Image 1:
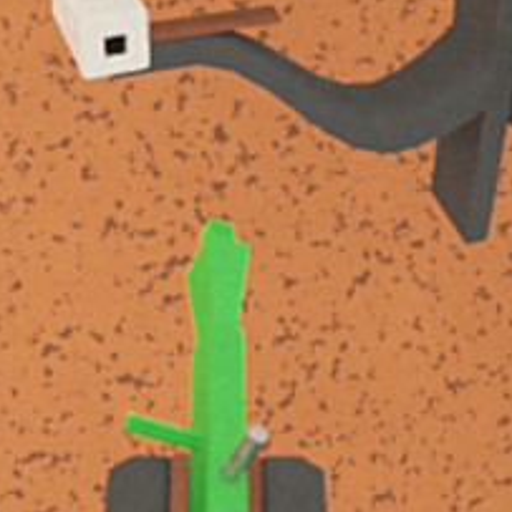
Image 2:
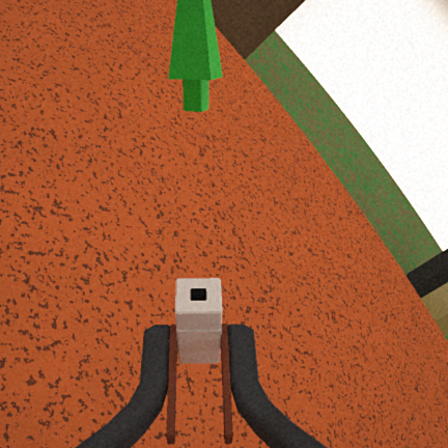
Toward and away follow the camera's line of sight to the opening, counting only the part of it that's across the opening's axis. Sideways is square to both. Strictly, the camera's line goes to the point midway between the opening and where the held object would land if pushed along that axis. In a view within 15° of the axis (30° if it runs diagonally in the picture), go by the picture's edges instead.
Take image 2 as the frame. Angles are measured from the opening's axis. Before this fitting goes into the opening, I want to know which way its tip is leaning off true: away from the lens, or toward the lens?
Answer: Toward the lens
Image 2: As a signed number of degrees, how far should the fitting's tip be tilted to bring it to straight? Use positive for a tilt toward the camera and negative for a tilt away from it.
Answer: -19°
